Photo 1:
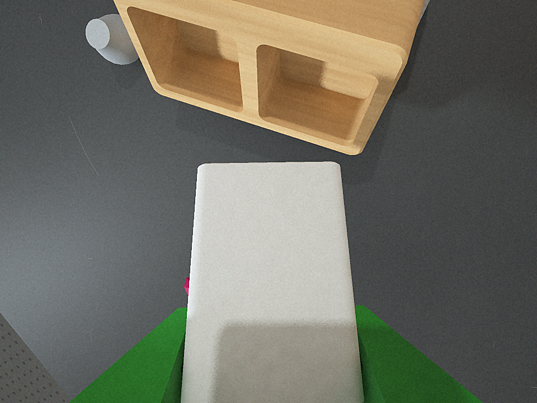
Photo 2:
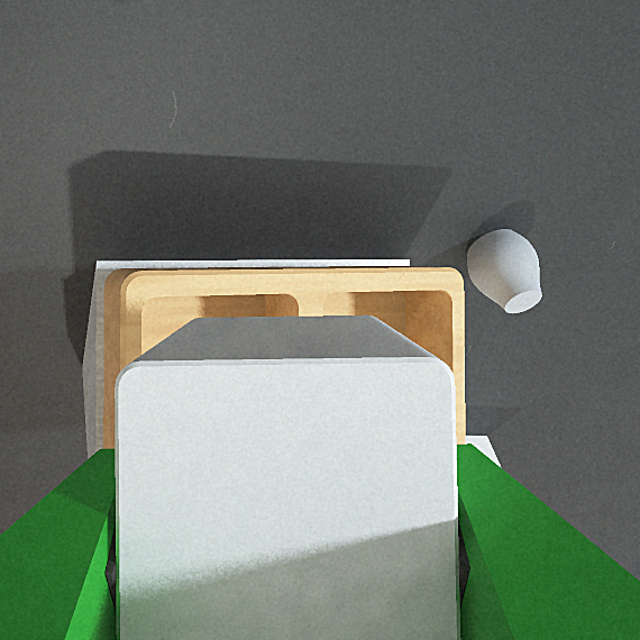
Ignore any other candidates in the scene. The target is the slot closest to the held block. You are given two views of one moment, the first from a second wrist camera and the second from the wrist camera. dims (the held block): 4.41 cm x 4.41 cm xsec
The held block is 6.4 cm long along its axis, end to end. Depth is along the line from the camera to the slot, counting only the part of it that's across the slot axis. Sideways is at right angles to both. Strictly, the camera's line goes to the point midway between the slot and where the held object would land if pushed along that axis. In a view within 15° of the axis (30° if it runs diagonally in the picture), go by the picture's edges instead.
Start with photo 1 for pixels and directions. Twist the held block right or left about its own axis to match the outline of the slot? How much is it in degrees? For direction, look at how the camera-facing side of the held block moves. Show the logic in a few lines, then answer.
Across its leading end, its midline runs from (210, 191) to (328, 190)
Matched to the slot, that would run from (209, 191) to (328, 190)
So it's rolled about 1° left
Answer: 1° right
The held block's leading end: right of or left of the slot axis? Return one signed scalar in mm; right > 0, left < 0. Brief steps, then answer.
Leading end at (269, 190), slot at (309, 102)
Gap along the axis ≈ 43.8 mm
Pushed straight in, it lands at (306, 98)
Its miss has a component of 3.9 px left
Scale that way ≈ 2.44 px/mm
Offset = 3.9 / 2.44 = 1.6 mm
Answer: -1.6
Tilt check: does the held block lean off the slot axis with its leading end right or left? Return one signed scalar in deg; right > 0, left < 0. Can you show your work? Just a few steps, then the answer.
Leading end at (269, 190)
50 mm back along its center line: (271, 340)
If it were straight, that would be at (212, 329)
The difference has a component of 58.2 px right
At about 3.24 px/mm, that's 58.2 / 3.24 = 18.0 mm
Its tail end leans asin(18.0 / 50) = 21° that way, so its leading end points left
Answer: -21
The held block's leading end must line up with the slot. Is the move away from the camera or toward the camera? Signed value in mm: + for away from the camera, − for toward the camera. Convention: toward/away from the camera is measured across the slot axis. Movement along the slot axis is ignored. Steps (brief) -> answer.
Photo 1: leading end at (269, 190), slot at (309, 102)
Photo 2: leading end at (285, 415), slot at (223, 377)
Let g be the gap along the axis, d the offset away from photo 1's camera, and s the offset to the right in photo 1
s ≈ -1.6 mm
In photo 1 it looks 33.7 mm out along the axis: 0.78 g + 0.62 d = 33.7
In photo 2 it looks 0.4 mm across the axis (down is positive): -0.91 d + 0.41 s = 0.4
Solving: g = 44.1 mm, d = -1.2 mm
Answer: 1.2
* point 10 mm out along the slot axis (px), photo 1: (302, 121)
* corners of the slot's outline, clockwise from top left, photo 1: (255, 41), (382, 77), (351, 148), (258, 119)
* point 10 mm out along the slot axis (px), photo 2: (234, 383)
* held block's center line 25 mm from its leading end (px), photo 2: (285, 447)
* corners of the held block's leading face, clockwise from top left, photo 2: (187, 320), (379, 317), (383, 512), (189, 514)
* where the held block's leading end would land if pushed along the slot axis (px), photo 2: (228, 381)
